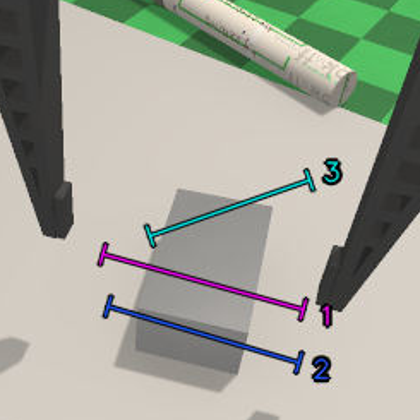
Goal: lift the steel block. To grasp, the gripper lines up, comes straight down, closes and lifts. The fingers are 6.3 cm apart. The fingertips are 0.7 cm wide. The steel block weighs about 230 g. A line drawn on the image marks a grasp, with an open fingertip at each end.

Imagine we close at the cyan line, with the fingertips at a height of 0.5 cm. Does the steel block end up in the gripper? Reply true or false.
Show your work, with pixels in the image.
Open fingertips: [150, 235] and [309, 180]
Way in: clear.
The fingers overlap it by 1.5 cm from their tips.
They only catch its edge, so the first finger pushes it aside.
Answer: false
